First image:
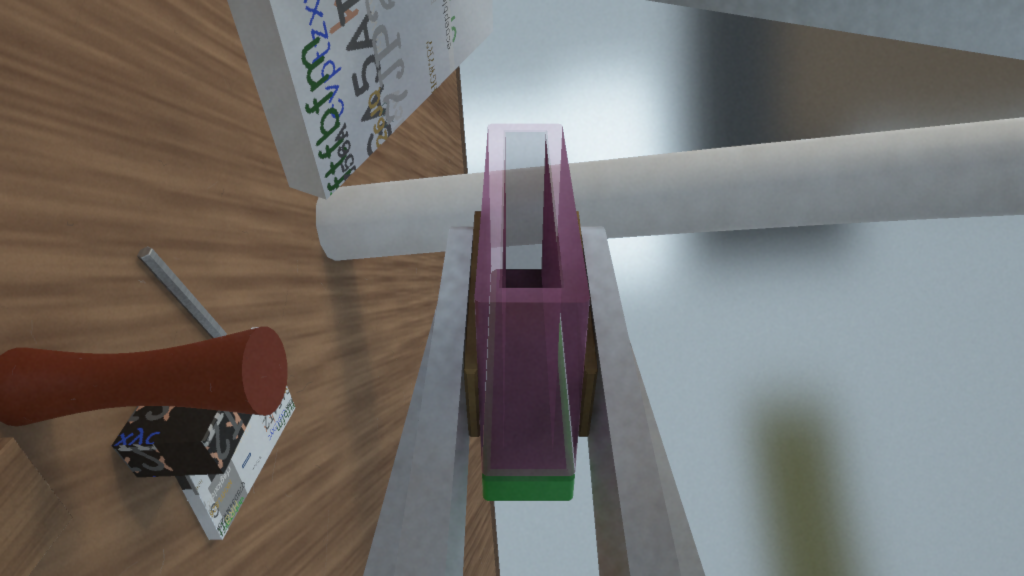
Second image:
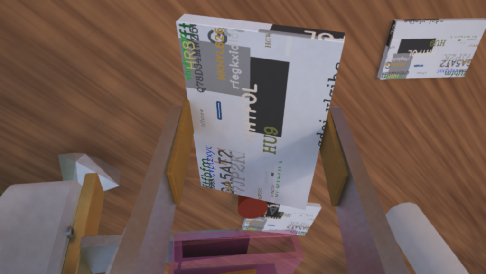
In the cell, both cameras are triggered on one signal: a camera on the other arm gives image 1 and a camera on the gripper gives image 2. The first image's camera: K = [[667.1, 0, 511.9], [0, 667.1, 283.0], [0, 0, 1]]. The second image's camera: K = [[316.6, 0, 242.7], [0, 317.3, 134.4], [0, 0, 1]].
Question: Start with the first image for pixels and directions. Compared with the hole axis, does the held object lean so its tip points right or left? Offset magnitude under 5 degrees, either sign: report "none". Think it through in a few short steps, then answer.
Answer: Tip at (405, 99)
10 mm back along its center line: (395, 35)
If it were straight, that would be at (398, 29)
The difference has a component of 1.8 px left
At about 7.39 px/mm, that's 1.8 / 7.39 = 0.2 mm
Its back end leans asin(0.2 / 10) = 1° that way, so its tip points right
=> none
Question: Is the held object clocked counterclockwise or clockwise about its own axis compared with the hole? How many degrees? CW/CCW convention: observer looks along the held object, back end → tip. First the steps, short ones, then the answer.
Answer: Across its tip, its midline runs from (388, 95) to (421, 104)
Matched to the hole, that would run from (385, 100) to (424, 99)
So it's rolled about 26° clockwise
=> Clockwise, 26 degrees
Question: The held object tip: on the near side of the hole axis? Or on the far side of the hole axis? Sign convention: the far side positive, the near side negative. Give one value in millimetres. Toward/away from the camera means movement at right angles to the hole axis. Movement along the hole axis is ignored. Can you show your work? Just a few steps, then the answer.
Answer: The first image: tip at (405, 99), hole at (528, 193)
The second image: tip at (253, 192), hole at (240, 245)
Let g be the gap along the axis, d the offset away from the first image's camera, and s the offset to the right in the first image
s ≈ -17.6 mm
In the first image it looks 13.3 mm out along the axis: 0.89 g + 0.46 d + 0.05 s = 13.3
In the second image it looks -4.0 mm across the axis (right is positive): 0.82 d + 0.57 s = -4.0
Solving: g = 12.1 mm, d = 7.4 mm
=> +7.4
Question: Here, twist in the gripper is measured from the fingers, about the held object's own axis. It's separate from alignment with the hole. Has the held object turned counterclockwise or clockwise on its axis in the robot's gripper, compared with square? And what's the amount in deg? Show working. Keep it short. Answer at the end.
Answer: Across its tip, its midline runs from (388, 95) to (421, 104)
Square in the fingers, that would run from (386, 98) to (423, 101)
So it's rolled about 15° clockwise
=> Clockwise, 15 degrees
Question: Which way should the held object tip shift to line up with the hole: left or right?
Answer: Right
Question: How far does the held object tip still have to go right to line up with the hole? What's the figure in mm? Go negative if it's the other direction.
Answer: +17.6
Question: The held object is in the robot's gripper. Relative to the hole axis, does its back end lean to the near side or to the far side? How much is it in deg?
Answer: Near side, 13 degrees
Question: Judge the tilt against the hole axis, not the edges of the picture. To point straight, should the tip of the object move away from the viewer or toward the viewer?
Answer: toward
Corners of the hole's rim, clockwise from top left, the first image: (505, 130), (545, 130), (561, 286), (501, 286)
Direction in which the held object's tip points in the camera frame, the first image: [0.01, 0.66, 0.75]
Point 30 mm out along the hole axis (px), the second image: (258, 203)
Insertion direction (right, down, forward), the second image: [-0.22, 0.73, 0.65]
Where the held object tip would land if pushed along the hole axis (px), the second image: (246, 208)
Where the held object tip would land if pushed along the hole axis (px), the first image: (412, 175)
